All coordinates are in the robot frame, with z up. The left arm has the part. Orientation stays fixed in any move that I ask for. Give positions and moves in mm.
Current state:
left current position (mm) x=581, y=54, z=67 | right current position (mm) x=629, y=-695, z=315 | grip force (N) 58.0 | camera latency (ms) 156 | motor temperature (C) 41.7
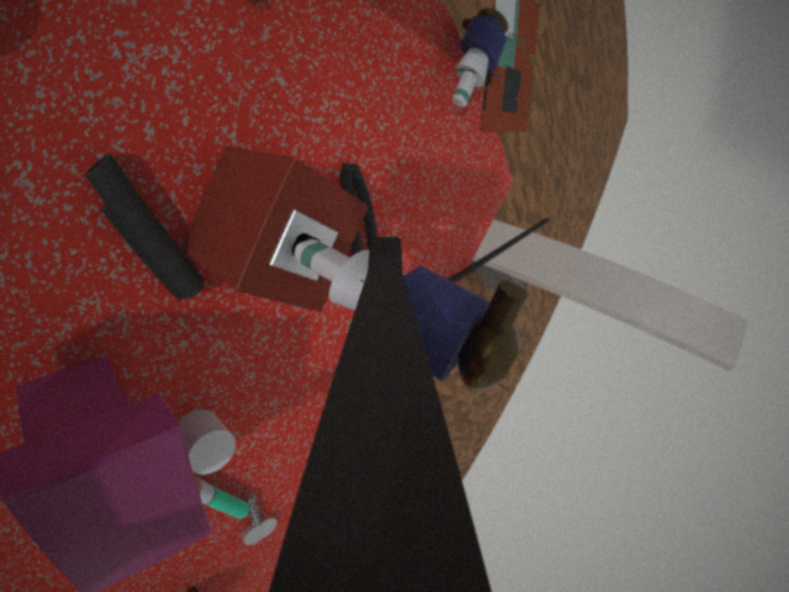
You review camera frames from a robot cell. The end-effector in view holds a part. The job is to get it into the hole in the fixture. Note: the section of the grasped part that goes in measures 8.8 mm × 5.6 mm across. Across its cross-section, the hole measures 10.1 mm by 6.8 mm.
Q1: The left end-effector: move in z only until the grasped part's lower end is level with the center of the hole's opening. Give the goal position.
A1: x=581, y=54, z=66
